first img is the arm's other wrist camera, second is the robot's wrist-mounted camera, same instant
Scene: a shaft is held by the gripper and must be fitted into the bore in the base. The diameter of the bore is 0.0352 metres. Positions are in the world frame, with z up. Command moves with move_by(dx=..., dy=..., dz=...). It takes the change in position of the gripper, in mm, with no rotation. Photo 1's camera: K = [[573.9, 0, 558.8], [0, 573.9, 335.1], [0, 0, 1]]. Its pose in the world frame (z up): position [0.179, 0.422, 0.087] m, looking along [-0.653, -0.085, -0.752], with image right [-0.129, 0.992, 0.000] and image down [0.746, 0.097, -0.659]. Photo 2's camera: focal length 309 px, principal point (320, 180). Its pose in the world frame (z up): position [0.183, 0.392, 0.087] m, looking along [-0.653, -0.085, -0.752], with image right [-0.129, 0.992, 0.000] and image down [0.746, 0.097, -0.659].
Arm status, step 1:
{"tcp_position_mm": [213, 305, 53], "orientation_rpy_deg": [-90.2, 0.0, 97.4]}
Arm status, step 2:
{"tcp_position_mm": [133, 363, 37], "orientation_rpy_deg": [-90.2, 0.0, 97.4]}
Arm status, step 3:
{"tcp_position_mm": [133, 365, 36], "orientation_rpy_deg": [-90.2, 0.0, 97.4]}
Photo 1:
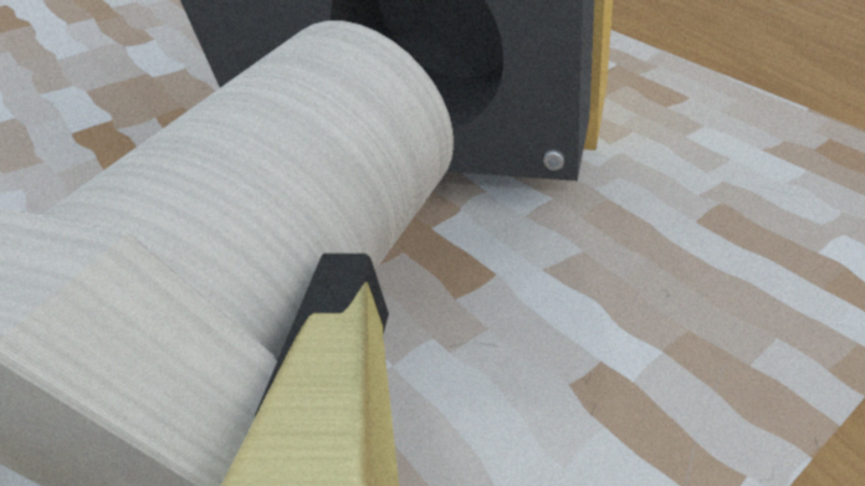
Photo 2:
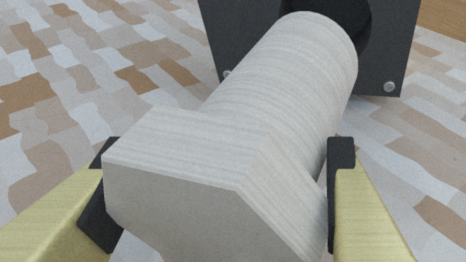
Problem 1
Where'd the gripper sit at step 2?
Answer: [133, 363, 37]
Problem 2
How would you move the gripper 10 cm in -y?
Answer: move_by(dx=0, dy=-100, dz=0)
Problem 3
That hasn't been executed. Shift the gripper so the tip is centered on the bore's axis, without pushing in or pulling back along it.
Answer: move_by(dx=0, dy=1, dz=2)
